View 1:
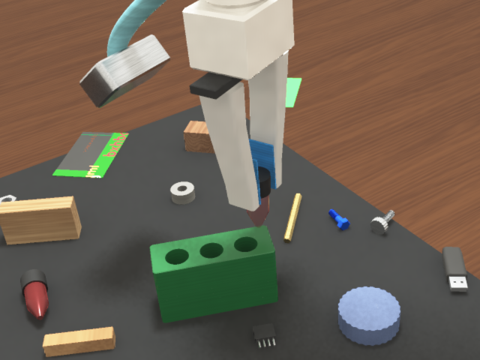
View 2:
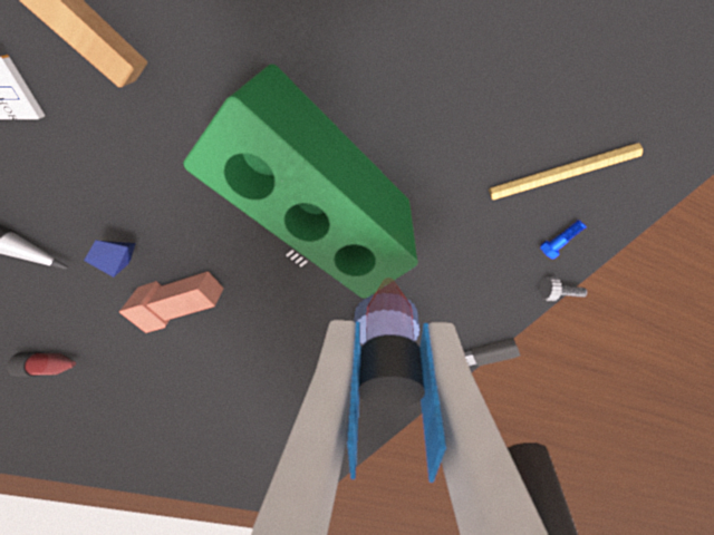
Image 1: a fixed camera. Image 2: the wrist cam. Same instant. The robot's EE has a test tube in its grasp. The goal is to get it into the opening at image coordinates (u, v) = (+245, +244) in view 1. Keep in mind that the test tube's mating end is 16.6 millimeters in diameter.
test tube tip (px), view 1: x=258, y=225
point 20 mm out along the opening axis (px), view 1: x=243, y=223
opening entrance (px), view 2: x=354, y=260
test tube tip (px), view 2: x=388, y=281
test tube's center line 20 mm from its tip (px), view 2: x=389, y=321
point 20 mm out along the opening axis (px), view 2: x=351, y=295
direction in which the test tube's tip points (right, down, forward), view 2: [0.04, -0.68, 0.73]
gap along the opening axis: 8.7 mm
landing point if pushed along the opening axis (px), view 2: x=388, y=267
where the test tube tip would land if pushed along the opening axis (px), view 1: x=259, y=234
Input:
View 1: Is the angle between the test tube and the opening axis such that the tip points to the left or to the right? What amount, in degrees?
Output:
2° left
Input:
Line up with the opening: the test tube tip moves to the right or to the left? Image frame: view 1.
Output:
left
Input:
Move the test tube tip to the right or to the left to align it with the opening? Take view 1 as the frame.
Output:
left
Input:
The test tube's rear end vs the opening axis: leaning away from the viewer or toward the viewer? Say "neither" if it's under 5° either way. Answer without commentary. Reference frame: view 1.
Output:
neither
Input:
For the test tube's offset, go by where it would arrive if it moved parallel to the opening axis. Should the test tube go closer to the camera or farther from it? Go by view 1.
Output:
Closer
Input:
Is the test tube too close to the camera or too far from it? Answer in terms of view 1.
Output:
Too far
